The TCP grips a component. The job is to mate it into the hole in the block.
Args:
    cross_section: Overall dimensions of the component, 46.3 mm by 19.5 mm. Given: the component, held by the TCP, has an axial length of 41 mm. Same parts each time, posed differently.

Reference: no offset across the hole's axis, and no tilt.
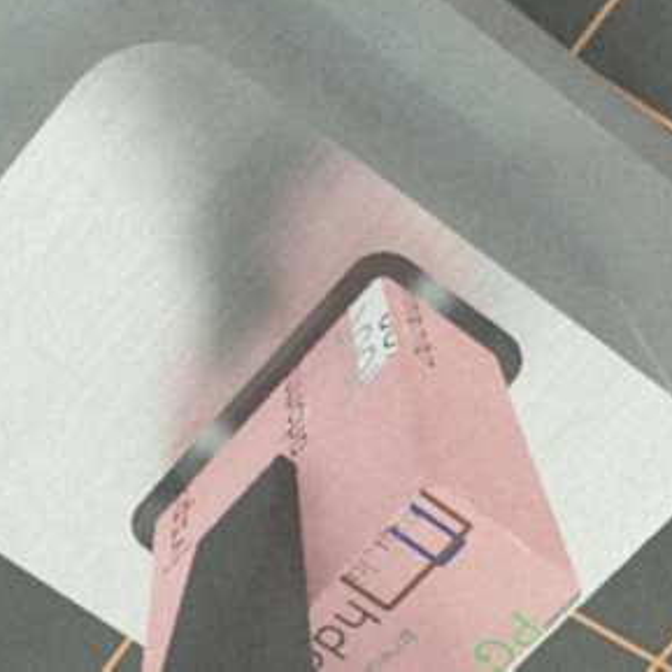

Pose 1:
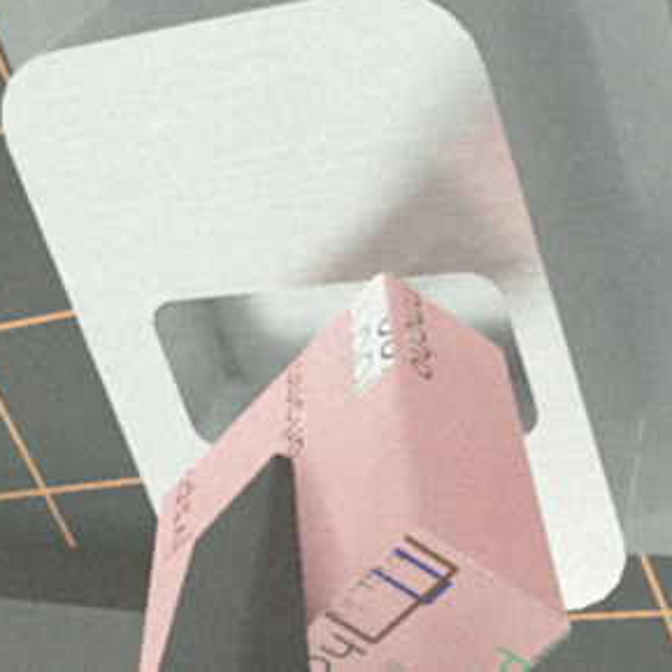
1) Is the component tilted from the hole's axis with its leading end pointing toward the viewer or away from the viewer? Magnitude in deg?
away, 6°
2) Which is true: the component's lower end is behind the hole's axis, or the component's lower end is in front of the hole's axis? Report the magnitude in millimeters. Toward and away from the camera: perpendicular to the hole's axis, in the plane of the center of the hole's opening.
in front, 5 mm
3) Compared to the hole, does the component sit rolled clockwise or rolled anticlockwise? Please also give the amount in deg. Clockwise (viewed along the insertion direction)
anticlockwise, 33°
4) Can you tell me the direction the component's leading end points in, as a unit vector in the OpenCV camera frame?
[0.04, -0.39, 0.92]

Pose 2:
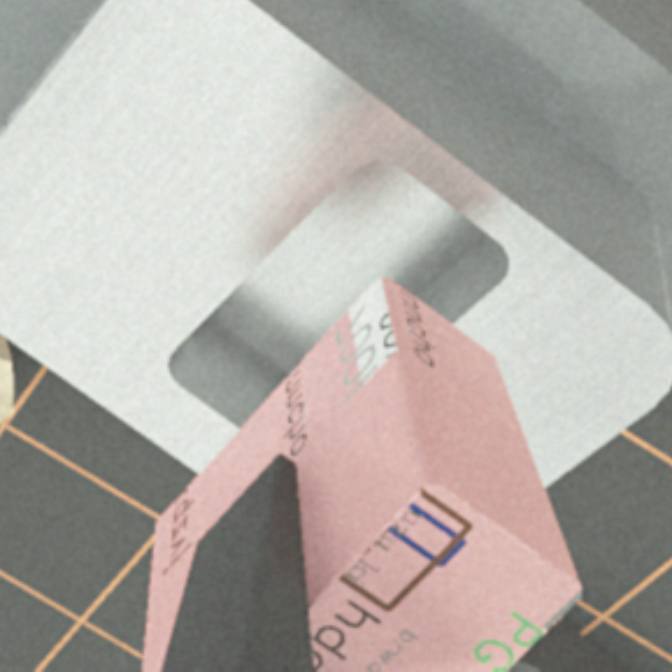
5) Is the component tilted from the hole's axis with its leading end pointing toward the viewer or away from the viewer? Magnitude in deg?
away, 11°
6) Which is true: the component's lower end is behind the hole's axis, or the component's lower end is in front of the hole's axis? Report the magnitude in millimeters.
0 mm
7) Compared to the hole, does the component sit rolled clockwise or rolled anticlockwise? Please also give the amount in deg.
clockwise, 1°
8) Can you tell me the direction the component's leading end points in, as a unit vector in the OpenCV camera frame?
[0.01, -0.27, 0.96]
